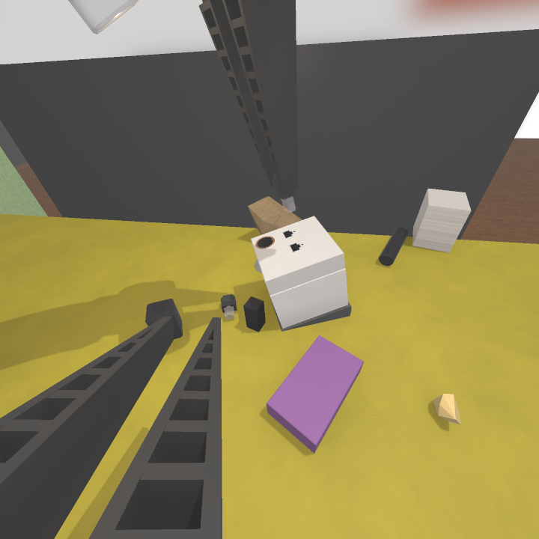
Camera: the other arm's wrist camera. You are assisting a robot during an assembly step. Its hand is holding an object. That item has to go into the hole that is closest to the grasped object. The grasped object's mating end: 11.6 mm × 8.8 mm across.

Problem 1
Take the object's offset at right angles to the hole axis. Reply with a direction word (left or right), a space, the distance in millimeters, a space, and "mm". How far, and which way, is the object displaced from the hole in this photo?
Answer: right 3.7 mm

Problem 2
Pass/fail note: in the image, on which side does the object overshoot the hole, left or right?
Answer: Right
